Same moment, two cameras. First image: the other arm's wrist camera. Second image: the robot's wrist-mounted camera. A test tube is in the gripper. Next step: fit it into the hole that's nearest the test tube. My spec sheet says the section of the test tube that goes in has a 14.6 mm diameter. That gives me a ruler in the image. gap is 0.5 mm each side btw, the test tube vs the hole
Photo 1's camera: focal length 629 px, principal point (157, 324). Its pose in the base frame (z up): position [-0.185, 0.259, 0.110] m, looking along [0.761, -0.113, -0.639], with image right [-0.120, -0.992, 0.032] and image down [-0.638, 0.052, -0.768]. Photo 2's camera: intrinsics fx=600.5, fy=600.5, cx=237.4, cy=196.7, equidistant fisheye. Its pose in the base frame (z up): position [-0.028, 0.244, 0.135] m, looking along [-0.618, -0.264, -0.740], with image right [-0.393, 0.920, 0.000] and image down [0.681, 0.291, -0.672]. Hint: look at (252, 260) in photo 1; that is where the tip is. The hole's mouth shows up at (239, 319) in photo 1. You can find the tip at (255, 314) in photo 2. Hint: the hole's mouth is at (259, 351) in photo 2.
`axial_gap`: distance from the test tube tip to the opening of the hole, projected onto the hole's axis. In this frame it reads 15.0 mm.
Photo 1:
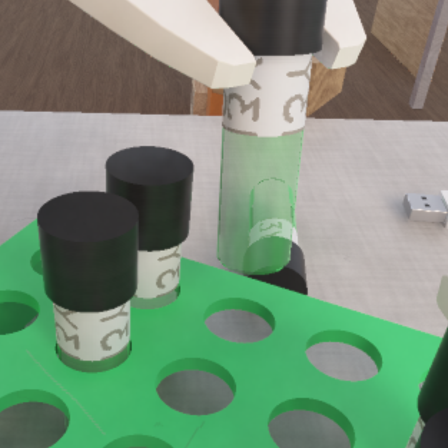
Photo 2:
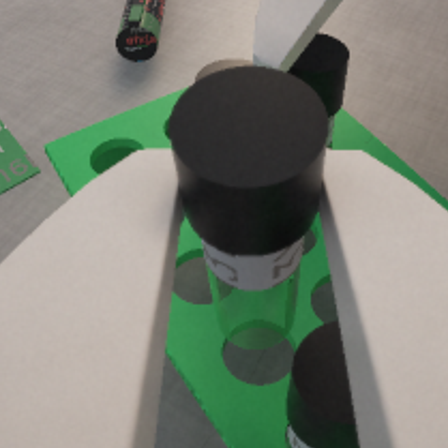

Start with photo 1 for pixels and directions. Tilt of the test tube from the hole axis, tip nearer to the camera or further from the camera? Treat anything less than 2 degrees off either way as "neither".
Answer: nearer

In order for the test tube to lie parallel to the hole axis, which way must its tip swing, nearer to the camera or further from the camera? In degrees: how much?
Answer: further, 8 degrees

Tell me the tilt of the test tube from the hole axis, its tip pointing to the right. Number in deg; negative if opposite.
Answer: 4

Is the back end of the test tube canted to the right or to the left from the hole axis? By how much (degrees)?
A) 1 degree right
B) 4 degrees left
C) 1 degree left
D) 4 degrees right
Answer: B

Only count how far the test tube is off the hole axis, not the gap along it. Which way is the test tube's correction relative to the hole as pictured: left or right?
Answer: Left

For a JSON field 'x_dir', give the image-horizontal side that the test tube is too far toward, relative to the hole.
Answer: right

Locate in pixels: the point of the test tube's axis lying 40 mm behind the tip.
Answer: (269, 45)

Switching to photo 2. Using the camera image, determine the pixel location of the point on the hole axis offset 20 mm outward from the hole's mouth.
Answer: (262, 300)

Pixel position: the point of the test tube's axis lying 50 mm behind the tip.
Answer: (249, 146)

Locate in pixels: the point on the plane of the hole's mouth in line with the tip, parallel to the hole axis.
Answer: (253, 351)

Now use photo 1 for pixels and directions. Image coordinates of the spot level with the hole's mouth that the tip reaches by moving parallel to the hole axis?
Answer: (243, 317)

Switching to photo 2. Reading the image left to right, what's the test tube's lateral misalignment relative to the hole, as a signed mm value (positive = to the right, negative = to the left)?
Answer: -1 mm

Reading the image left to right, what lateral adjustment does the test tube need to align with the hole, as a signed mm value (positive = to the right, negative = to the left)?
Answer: +1 mm

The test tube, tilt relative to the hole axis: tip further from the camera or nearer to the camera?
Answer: further
